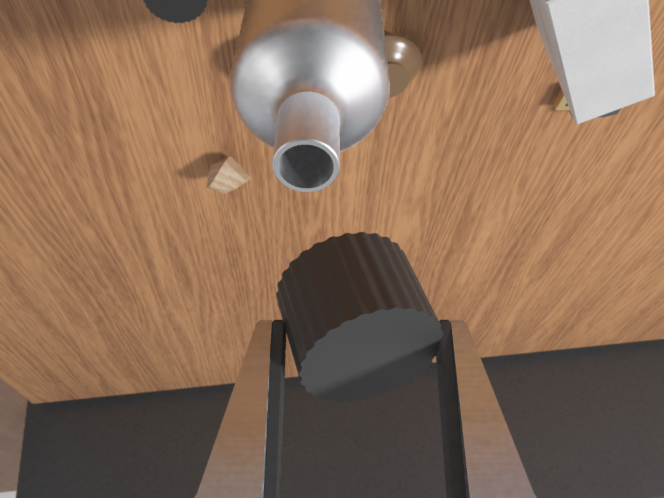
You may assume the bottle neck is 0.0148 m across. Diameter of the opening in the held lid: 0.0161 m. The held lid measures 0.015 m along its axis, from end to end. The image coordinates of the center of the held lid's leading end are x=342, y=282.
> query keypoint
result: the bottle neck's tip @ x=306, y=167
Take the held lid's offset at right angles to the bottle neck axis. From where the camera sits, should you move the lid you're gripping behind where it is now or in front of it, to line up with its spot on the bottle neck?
Behind

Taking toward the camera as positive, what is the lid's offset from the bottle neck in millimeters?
10 mm

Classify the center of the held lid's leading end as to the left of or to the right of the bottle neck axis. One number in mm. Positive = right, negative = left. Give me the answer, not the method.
7

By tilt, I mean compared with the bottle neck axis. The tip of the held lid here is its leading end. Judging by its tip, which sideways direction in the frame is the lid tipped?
Left

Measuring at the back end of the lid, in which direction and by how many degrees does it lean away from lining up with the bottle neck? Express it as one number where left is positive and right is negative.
-16.0°

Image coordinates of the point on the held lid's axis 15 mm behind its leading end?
x=372, y=357

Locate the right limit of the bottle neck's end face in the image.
x=339, y=168

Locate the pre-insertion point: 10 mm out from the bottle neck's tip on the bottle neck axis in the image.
x=304, y=197

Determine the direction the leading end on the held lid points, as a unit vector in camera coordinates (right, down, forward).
[-0.28, -0.68, 0.68]

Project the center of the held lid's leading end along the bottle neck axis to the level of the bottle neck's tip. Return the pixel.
x=341, y=127

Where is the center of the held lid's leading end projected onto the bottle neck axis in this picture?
x=297, y=322

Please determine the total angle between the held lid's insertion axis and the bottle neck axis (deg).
16.0 deg
